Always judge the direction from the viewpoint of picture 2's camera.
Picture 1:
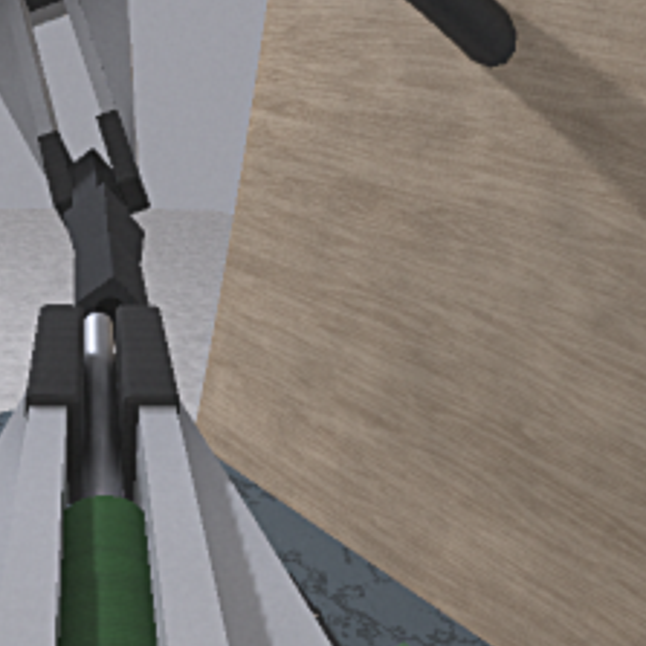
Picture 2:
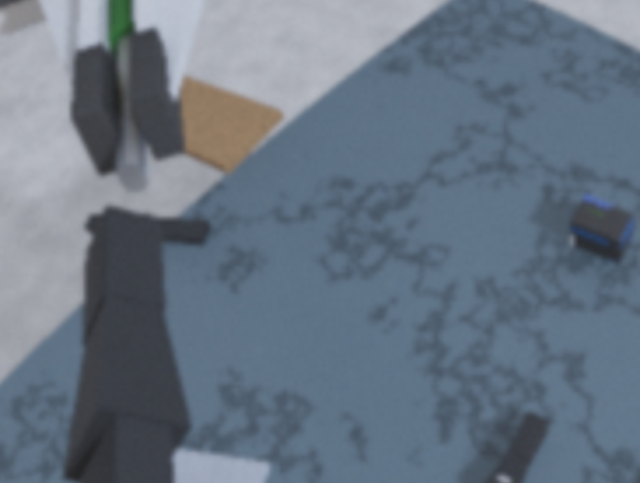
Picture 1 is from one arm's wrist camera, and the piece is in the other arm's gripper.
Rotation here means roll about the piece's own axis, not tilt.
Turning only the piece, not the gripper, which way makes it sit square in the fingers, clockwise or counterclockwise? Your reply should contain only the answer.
Counterclockwise
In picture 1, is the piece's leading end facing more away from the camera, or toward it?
Toward
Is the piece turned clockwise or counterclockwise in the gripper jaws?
Clockwise
